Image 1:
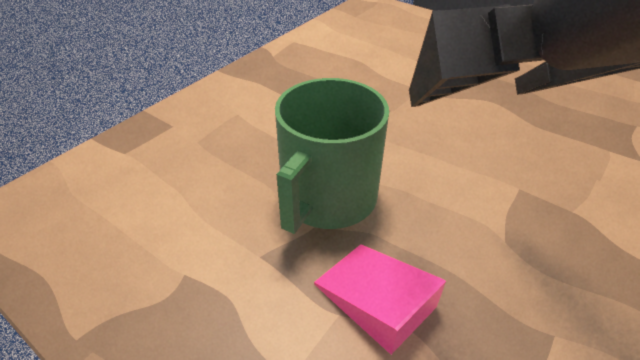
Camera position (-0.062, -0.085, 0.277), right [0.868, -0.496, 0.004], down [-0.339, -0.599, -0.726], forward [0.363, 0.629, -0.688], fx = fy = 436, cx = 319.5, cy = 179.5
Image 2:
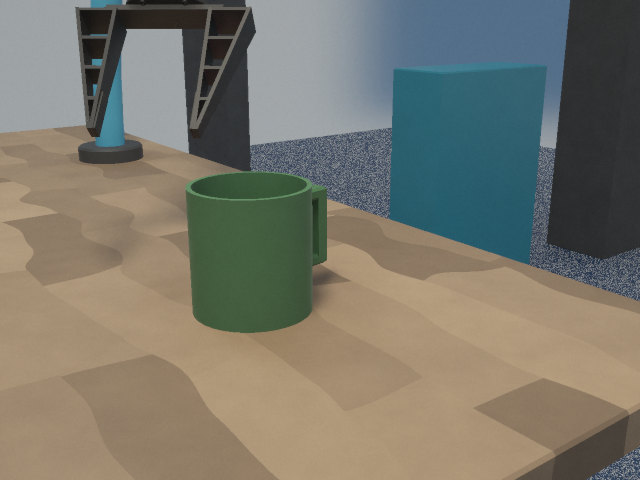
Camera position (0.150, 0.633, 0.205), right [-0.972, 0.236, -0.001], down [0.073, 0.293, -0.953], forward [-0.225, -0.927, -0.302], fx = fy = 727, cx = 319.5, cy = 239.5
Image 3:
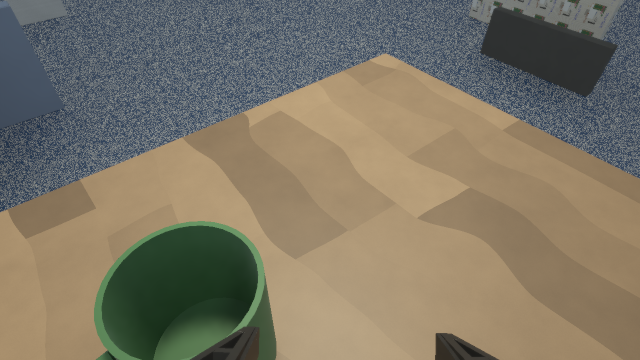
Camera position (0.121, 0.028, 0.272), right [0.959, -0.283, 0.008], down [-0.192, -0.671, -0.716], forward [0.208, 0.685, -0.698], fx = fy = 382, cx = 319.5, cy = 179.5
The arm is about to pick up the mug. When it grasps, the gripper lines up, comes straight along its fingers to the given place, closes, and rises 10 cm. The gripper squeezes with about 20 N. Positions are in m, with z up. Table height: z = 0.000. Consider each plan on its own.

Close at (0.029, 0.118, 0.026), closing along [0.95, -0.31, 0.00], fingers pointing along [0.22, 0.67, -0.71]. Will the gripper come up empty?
No.

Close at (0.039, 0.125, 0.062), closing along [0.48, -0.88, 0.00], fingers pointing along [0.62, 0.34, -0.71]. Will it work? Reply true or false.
true
